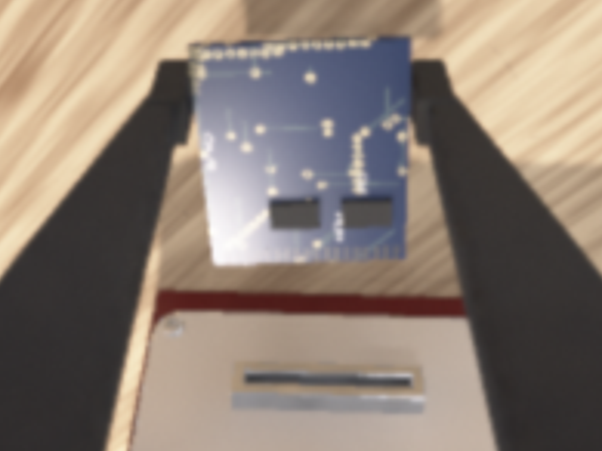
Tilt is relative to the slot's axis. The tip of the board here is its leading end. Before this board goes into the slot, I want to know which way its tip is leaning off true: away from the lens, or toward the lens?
Toward the lens

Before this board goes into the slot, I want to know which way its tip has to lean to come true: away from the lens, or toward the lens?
Away from the lens

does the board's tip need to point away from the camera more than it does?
yes

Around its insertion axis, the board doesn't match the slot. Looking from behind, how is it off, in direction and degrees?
Counter-clockwise by 2°

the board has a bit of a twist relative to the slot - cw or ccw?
ccw

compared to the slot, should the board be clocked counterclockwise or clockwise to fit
clockwise

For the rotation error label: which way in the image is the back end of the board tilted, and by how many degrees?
Left, 2°

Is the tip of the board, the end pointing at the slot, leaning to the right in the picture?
Yes

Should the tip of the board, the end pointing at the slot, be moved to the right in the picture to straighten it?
No

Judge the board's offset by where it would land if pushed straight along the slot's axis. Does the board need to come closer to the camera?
No.

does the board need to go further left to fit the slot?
no

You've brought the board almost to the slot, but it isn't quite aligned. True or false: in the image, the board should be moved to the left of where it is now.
False
